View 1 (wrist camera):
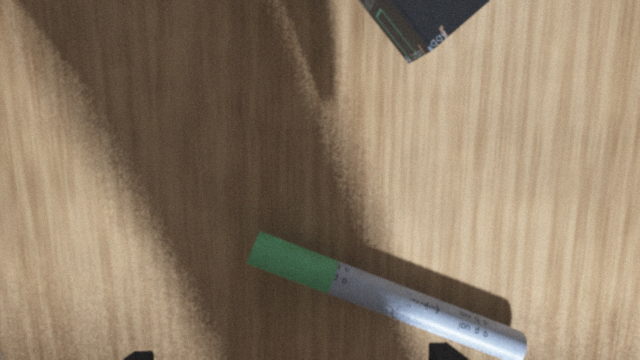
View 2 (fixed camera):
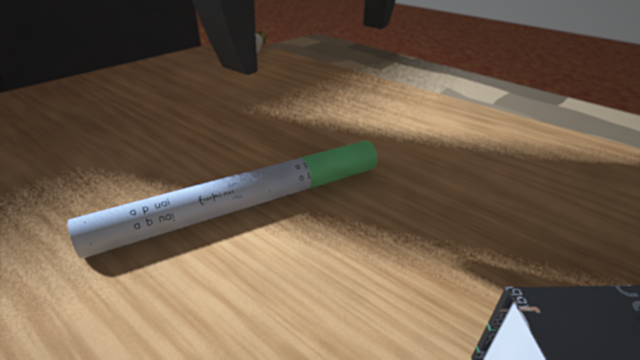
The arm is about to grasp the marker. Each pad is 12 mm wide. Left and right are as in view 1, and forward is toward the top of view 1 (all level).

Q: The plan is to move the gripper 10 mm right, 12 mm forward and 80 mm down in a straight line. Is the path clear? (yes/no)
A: no
